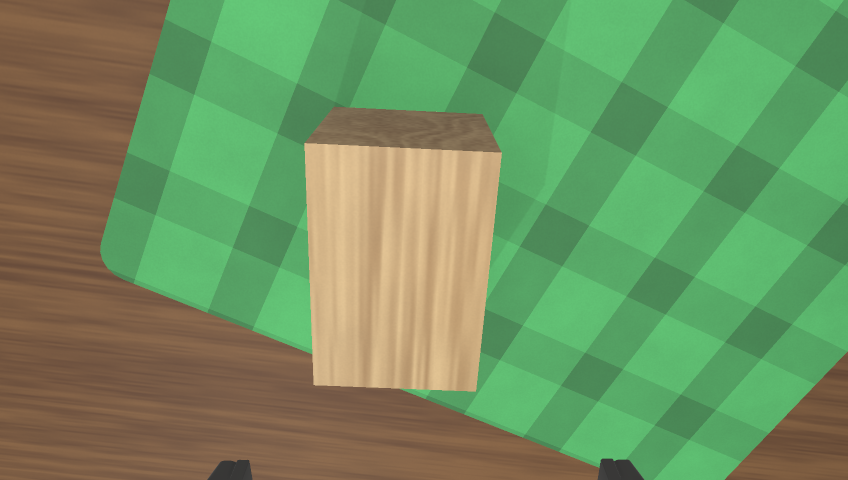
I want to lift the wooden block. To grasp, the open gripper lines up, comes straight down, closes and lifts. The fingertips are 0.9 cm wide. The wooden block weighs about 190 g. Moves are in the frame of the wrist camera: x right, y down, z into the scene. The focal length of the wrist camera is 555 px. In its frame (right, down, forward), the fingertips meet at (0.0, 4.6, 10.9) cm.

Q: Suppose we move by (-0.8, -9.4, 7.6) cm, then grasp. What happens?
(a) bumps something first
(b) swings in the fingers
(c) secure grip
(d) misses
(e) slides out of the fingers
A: d
